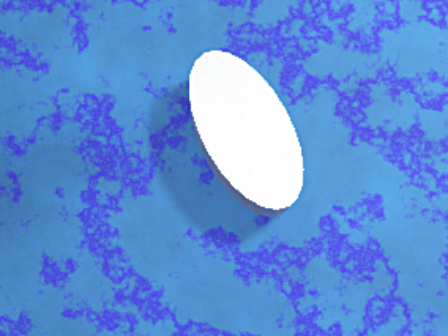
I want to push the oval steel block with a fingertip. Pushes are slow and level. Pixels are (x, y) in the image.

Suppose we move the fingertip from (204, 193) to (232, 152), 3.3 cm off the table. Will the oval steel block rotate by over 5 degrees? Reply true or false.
false
